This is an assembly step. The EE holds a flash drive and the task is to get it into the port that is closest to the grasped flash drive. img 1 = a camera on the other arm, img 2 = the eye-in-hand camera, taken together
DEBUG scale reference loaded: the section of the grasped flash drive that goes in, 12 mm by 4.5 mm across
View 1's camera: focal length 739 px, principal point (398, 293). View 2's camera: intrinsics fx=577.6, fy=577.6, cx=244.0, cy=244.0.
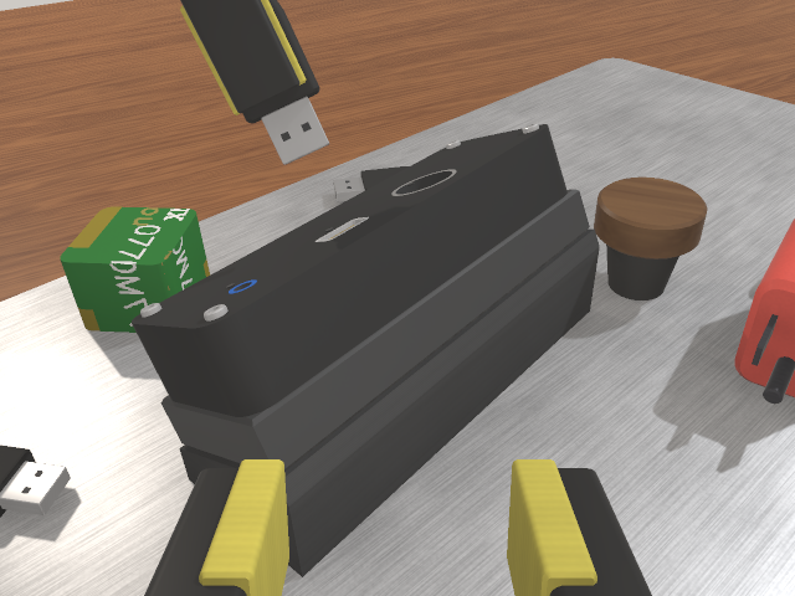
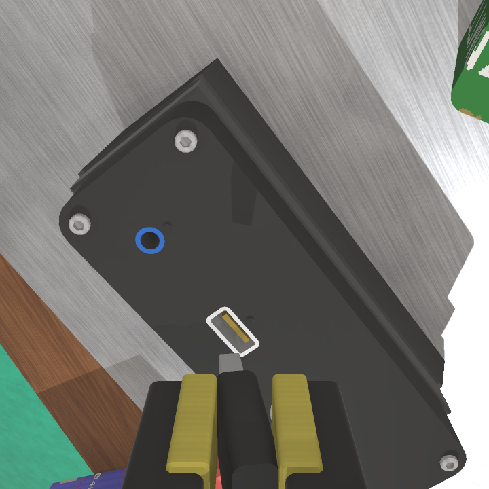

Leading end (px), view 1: (307, 154)
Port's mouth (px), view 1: (342, 229)
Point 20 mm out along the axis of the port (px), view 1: (311, 152)
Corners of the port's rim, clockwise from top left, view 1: (318, 240), (353, 220), (366, 218), (330, 239)
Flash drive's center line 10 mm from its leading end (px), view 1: (288, 115)
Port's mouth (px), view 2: (233, 332)
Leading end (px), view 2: (229, 377)
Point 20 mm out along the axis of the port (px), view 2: (231, 381)
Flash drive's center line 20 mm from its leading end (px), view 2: (241, 436)
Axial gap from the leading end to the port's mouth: 20 mm
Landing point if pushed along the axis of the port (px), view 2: (231, 328)
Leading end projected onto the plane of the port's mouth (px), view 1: (338, 231)
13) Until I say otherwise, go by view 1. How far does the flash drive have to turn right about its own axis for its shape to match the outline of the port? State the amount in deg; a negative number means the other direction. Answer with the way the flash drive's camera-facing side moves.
37
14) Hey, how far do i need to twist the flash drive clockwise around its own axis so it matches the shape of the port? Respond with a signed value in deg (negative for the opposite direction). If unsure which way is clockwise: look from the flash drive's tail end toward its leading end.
-37
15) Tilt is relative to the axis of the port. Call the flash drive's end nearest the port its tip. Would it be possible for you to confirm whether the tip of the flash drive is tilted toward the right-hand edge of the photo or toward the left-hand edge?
It is tilted toward the right-hand edge.
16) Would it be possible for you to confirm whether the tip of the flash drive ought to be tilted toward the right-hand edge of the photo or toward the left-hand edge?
It ought to be tilted toward the left-hand edge.
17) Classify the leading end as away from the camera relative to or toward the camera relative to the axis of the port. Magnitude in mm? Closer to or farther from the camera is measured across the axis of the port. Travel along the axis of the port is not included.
0 mm
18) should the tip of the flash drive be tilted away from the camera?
yes
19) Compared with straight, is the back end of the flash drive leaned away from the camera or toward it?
Away from the camera
